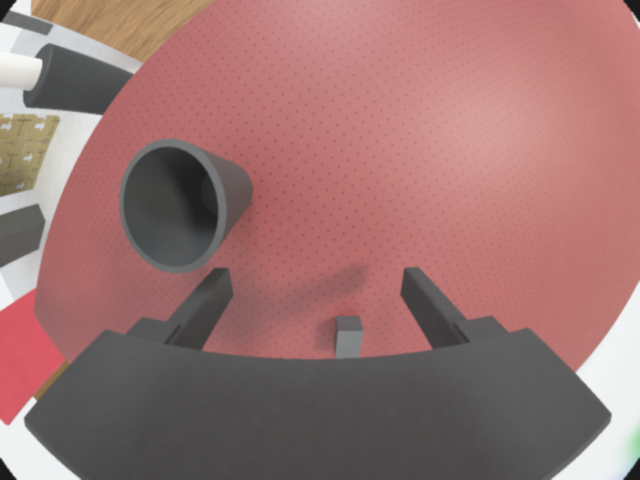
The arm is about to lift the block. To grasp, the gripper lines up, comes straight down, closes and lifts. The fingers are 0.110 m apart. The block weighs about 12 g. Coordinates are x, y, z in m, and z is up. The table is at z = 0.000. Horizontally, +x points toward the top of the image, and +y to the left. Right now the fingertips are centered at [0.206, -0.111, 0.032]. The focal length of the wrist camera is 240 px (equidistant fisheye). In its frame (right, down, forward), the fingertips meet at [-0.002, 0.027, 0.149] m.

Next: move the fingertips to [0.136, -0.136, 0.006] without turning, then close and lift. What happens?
It's held firmly, and lifts cleanly.
